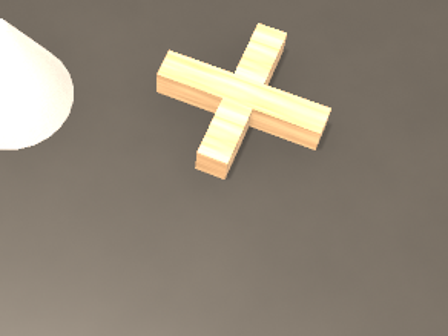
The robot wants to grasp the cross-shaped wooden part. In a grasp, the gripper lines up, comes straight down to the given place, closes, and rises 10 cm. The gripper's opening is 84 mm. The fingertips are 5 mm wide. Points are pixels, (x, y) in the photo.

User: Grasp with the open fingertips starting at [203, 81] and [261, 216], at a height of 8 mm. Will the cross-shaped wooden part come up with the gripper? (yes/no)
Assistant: no
